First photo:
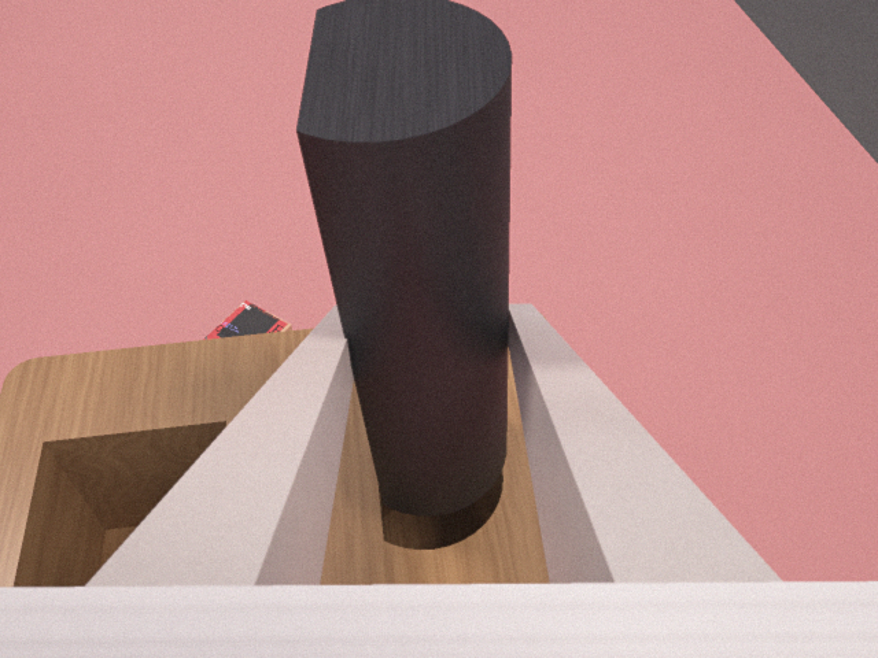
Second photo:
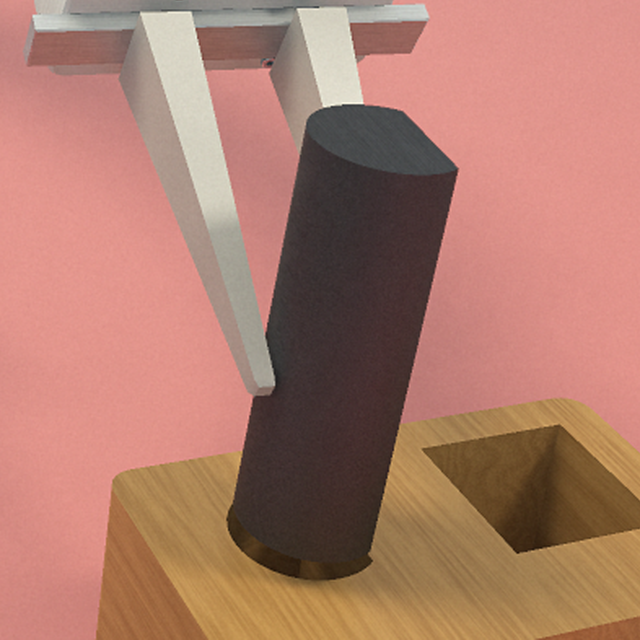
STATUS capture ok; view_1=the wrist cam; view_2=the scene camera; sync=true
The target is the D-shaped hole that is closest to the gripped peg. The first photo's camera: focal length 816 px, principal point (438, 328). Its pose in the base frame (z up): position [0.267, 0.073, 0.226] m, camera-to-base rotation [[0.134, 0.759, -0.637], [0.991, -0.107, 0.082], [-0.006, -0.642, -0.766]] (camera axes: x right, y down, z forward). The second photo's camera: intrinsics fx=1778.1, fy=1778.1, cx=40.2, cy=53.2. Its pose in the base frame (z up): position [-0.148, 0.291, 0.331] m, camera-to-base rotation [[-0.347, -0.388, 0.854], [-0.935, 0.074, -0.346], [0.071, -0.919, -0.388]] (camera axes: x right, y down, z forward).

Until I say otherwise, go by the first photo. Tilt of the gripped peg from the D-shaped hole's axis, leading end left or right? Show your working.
Leading end at (429, 445)
50 mm back along its center line: (412, 308)
If it were straight, that would be at (425, 307)
The difference has a component of 13.3 px left
At about 5.18 px/mm, that's 13.3 / 5.18 = 2.6 mm
Its upper end leans asin(2.6 / 50) = 3° that way, so its leading end points right
=> Right

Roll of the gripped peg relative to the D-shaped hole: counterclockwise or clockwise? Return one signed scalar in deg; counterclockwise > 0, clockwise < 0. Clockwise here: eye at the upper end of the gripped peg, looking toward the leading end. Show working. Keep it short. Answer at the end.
Across its leading end, its midline runs from (368, 447) to (490, 443)
Matched to the D-shaped hole, that would run from (368, 454) to (489, 436)
So it's rolled about 7° clockwise
=> -7

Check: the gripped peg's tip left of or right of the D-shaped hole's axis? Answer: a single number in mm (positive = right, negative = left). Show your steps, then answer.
Leading end at (429, 445), D-shaped hole at (424, 475)
Gap along the axis ≈ 7.8 mm
Pushed straight in, it lands at (429, 462)
Its miss has a component of 6.1 px right
Scale that way ≈ 4.07 px/mm
Offset = 6.1 / 4.07 = 1.5 mm
=> 1.5

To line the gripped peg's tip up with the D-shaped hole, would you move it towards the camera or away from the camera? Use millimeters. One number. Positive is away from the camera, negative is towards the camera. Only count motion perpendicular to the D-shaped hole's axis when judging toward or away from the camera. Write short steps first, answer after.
The first photo: leading end at (429, 445), D-shaped hole at (424, 475)
The second photo: leading end at (307, 514), D-shaped hole at (303, 529)
Let g be the gap along the axis, d the offset away from the first photo's camera, and s the offset to the right in the first photo
s ≈ 1.5 mm
In the first photo it looks 7.1 mm out along the axis: 0.5 g + 0.87 d - 0.01 s = 7.1
In the second photo it looks 3.8 mm out along the axis: 0.8 g - 0.53 d - 0.28 s = 3.8
Solving: g = 7.7 mm, d = 3.7 mm
=> -3.7

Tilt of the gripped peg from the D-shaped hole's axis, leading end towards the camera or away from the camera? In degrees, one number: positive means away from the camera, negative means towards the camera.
0

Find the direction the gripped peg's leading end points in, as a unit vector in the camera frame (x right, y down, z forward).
[0.06, 0.64, 0.77]

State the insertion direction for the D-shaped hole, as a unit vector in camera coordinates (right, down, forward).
[0.01, 0.64, 0.77]

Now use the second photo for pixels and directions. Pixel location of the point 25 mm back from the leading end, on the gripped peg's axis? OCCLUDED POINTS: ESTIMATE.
(325, 430)

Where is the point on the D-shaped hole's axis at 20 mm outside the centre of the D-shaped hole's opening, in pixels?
(313, 464)

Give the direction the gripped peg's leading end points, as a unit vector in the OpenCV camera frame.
[-0.12, 0.92, 0.37]

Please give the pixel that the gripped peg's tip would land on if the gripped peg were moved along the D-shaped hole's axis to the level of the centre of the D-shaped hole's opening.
(303, 539)
